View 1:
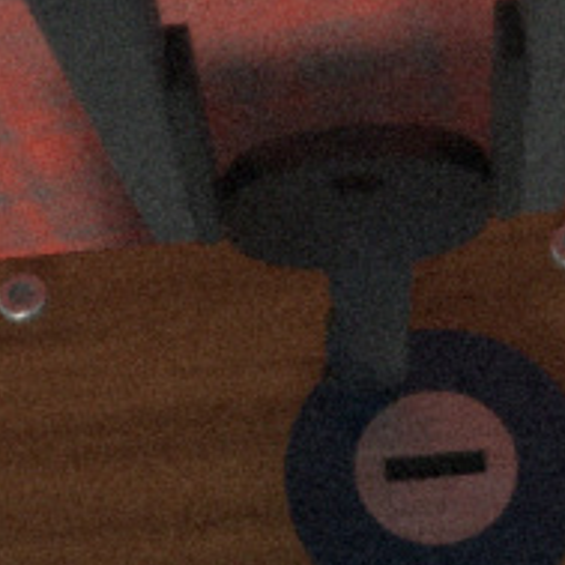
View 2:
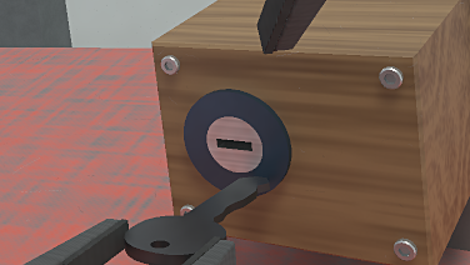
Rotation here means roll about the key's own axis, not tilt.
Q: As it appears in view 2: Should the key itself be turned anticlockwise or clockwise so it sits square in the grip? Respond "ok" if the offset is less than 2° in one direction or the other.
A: ok
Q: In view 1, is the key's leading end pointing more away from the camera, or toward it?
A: Away
